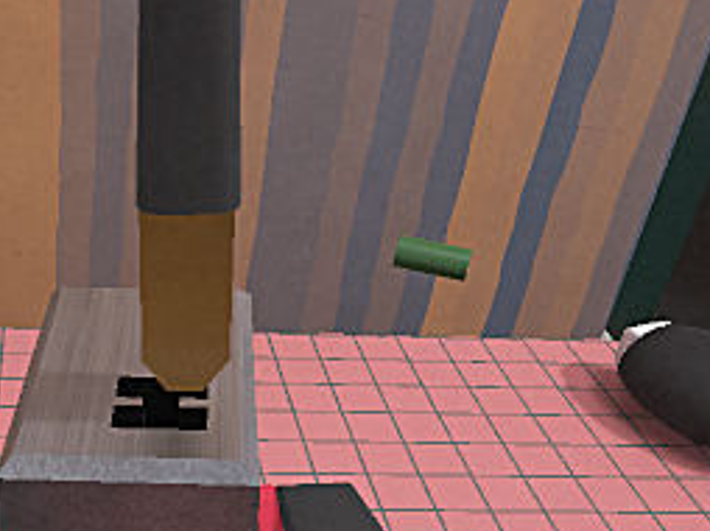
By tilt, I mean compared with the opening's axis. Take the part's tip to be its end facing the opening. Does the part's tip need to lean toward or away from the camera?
It needs to lean away from the camera.

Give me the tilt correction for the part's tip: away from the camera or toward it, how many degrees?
Away from the camera, 3°

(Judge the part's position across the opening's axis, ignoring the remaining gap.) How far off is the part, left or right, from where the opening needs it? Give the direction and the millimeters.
1.8 mm right
